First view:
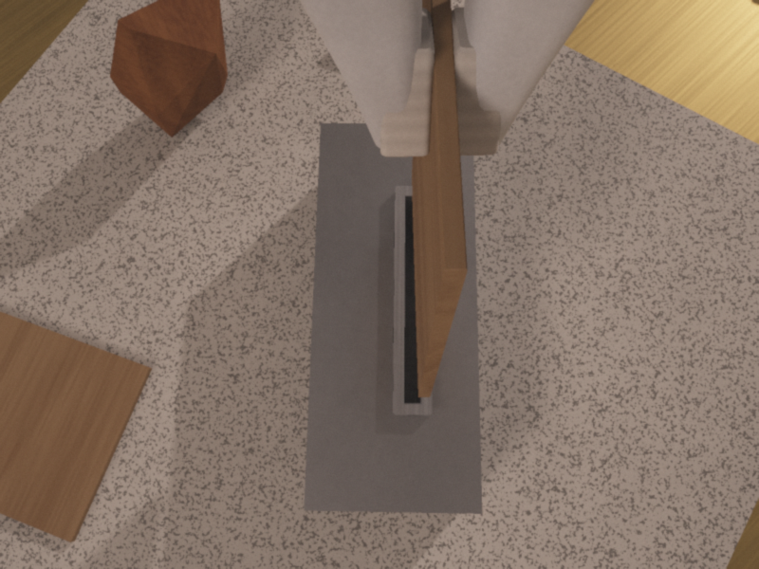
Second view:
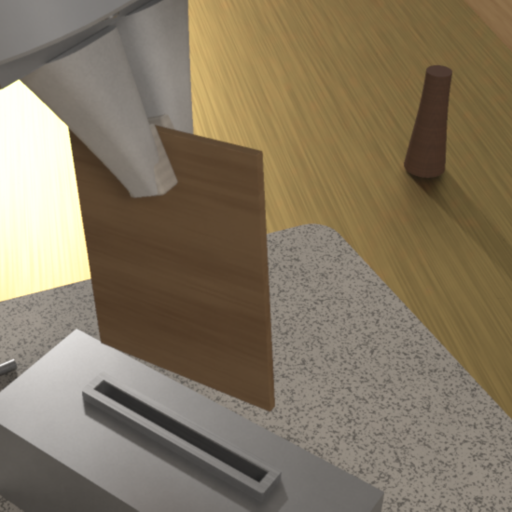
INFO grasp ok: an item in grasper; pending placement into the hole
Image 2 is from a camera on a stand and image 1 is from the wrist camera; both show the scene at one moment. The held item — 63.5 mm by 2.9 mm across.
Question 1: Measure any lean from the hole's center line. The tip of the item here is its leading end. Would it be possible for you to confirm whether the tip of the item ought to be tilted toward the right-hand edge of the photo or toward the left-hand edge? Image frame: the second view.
It ought to be tilted toward the left-hand edge.

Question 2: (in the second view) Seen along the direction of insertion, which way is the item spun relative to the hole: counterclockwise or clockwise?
It's spun counterclockwise.

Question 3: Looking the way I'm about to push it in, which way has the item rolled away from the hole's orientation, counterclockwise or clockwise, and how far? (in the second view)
Counterclockwise, 2°.

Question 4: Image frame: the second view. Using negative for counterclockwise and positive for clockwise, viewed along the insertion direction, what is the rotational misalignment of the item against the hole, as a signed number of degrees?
-2°

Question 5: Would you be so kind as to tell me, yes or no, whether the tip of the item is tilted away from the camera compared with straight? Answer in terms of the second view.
No

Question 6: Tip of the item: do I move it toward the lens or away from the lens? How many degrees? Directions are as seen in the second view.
Away from the lens, 3°

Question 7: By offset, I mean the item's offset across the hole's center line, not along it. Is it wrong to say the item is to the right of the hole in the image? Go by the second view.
No

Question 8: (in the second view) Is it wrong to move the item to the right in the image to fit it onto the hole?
Yes
